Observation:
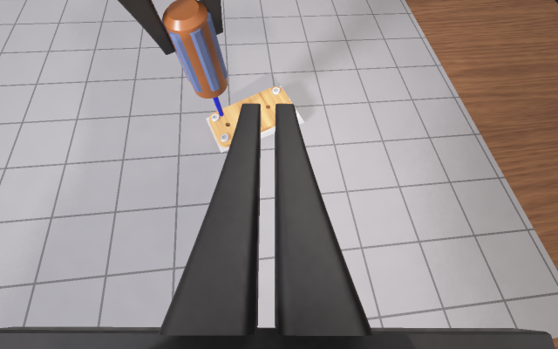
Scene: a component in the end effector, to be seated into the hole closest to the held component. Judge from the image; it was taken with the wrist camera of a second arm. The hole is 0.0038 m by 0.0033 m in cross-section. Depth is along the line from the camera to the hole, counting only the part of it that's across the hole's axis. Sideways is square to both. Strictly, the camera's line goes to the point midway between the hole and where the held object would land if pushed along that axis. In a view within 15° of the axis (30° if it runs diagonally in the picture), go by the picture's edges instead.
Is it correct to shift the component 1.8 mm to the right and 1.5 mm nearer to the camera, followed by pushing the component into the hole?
Not yet. Tilt the component's rear end 2° further from the camera, pivoting on its tip. Then make that move, and slide it straight in.
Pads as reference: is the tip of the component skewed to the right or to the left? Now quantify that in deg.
Left, 1°
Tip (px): (221, 114)
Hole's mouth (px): (228, 124)
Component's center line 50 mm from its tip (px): (203, 66)
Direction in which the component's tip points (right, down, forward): [0.06, 0.49, 0.87]
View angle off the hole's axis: 34°
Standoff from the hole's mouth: 11.5 mm
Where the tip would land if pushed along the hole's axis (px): (225, 123)
